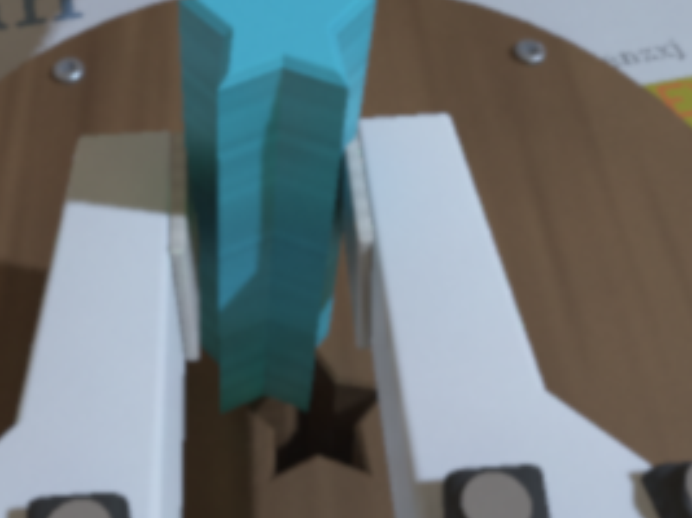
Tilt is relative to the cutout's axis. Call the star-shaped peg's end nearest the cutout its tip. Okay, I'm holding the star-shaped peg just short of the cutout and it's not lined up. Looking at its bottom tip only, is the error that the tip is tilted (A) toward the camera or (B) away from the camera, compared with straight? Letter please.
B
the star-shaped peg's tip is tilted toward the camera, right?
no
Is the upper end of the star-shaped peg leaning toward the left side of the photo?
No
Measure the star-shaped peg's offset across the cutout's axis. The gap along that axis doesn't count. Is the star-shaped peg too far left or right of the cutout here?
left
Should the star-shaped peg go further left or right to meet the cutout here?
right
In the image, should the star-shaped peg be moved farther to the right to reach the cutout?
Yes
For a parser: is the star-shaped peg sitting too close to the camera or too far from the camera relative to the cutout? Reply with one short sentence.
It is too far from the camera.
